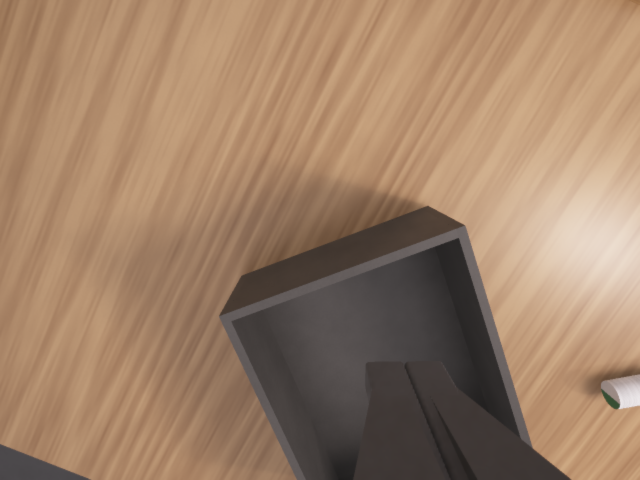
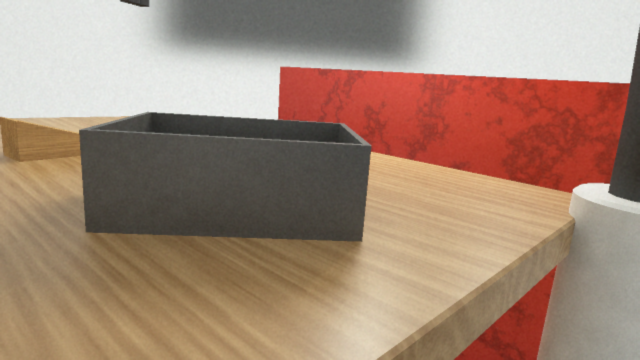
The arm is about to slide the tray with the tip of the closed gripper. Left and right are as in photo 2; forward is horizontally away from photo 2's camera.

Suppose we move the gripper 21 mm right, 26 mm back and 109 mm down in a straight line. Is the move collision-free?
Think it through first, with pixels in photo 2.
Path of the gripper's tip: (135, 4) to (157, 189)
Height above the table: 125 mm to 15 mm
Nothing is in the way.
Answer: Yes
